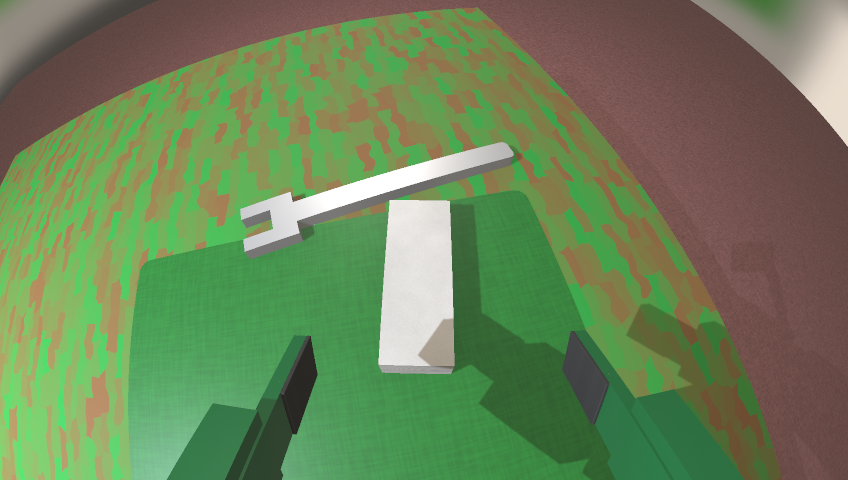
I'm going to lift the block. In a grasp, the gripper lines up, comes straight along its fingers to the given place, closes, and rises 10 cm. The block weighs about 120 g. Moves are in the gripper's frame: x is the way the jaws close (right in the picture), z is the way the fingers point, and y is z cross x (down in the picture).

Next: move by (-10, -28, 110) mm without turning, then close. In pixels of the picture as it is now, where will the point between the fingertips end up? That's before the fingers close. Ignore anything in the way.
(416, 220)

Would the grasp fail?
Yes.

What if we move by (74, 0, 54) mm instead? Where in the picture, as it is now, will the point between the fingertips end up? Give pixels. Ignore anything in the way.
(564, 294)

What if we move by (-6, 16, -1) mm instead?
(427, 389)

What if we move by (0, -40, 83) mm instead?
(434, 212)
